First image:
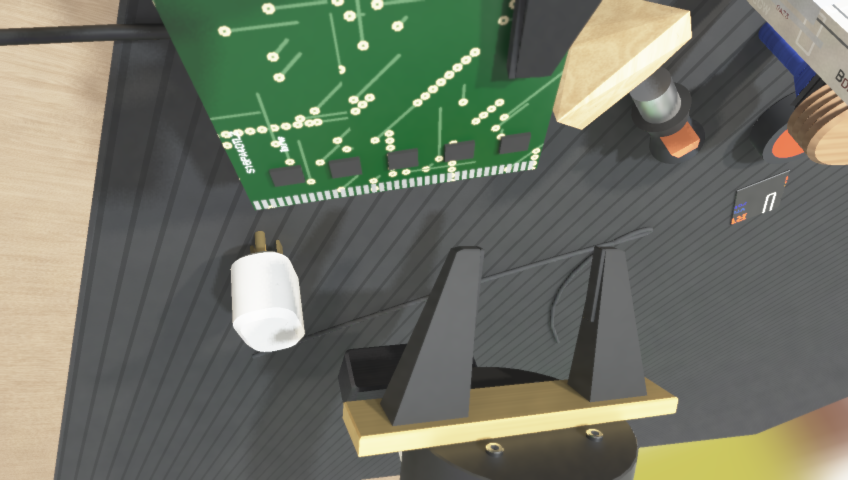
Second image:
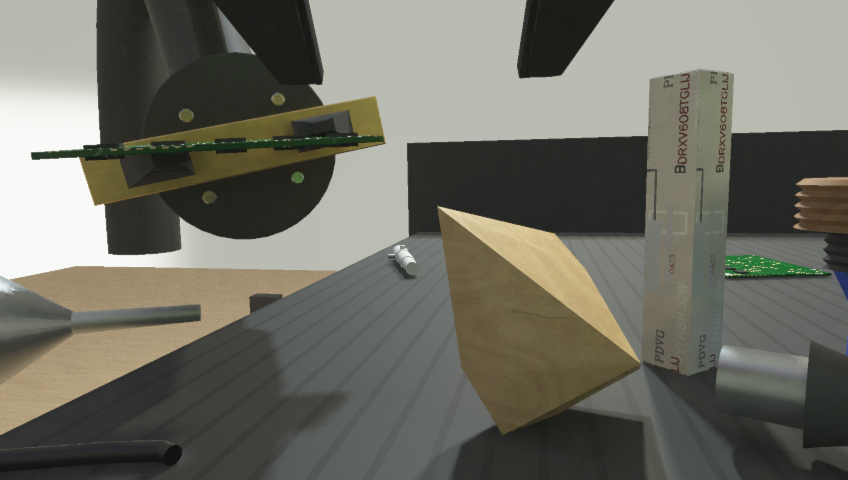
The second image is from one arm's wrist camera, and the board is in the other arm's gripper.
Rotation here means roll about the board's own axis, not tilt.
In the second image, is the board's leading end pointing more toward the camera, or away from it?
Toward
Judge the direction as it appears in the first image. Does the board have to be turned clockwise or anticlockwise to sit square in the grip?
Clockwise
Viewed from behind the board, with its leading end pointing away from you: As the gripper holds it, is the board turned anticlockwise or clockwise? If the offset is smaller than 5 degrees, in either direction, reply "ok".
Anticlockwise
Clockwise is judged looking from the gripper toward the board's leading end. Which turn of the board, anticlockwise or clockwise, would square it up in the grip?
Clockwise
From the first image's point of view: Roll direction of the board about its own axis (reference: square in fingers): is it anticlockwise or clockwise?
Anticlockwise
